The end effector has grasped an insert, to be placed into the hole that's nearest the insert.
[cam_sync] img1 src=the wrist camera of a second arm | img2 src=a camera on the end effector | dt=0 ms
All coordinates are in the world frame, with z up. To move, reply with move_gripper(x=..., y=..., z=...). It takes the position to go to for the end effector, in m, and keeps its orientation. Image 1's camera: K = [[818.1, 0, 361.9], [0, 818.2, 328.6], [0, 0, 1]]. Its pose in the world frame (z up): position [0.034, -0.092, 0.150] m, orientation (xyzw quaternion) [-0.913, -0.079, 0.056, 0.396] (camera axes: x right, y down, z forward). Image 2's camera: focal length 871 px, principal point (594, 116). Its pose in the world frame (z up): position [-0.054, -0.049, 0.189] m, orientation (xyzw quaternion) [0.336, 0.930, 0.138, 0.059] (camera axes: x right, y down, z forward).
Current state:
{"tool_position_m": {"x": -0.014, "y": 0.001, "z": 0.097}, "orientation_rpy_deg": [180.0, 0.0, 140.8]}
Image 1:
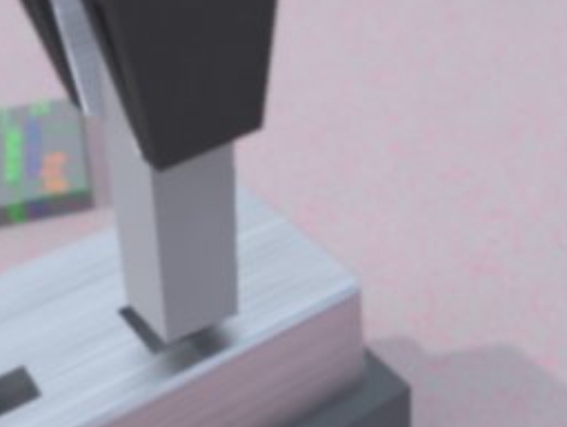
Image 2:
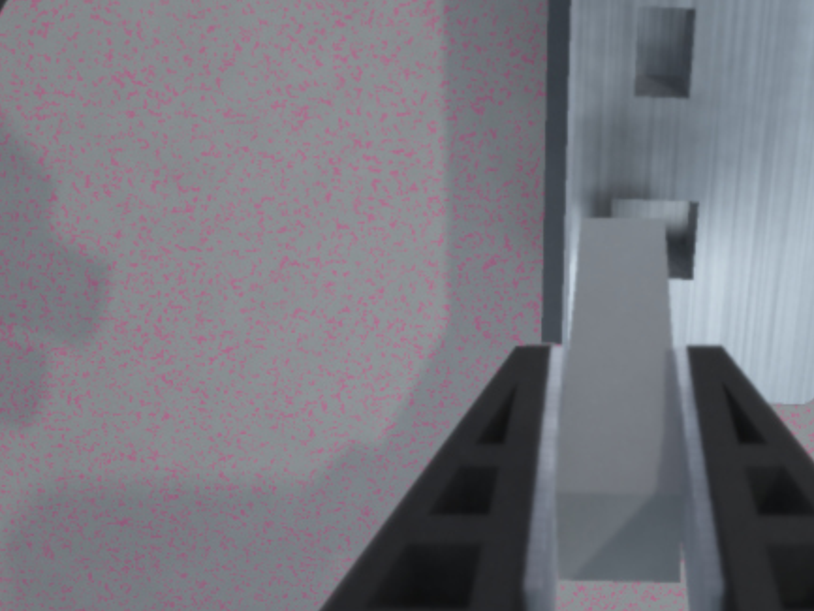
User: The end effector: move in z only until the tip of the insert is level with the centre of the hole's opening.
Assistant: move_gripper(x=-0.014, y=0.001, z=0.092)
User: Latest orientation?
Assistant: [180.0, 0.0, 140.8]
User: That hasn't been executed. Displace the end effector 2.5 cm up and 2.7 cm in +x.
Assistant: move_gripper(x=0.013, y=0.001, z=0.122)
